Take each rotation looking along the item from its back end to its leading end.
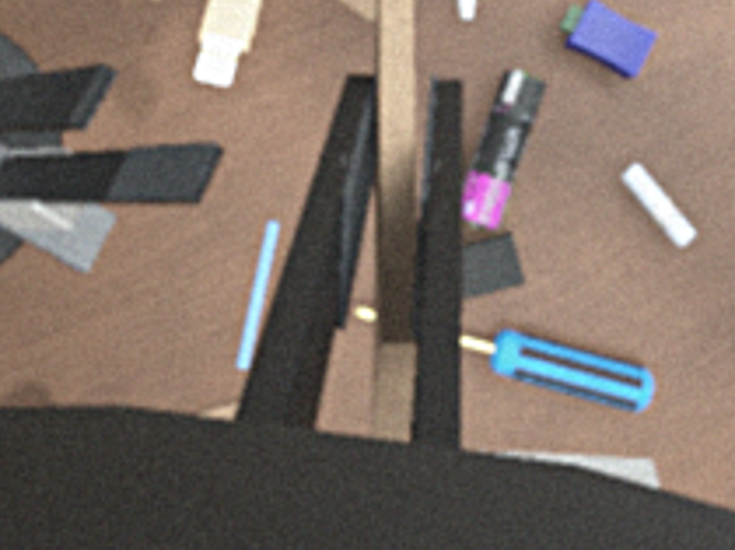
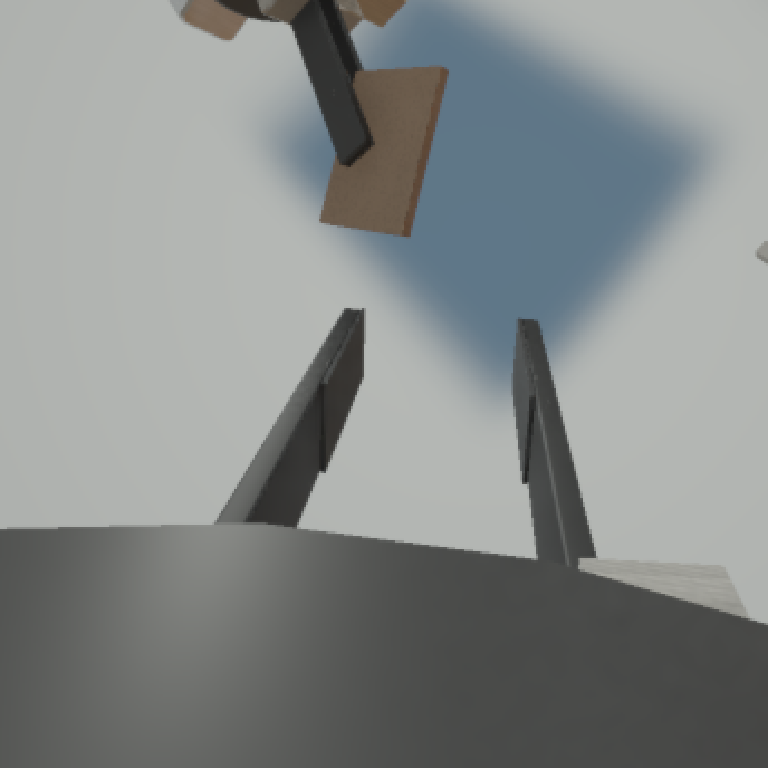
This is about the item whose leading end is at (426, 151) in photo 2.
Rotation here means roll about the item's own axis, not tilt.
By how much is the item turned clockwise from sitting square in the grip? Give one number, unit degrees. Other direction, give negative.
-5
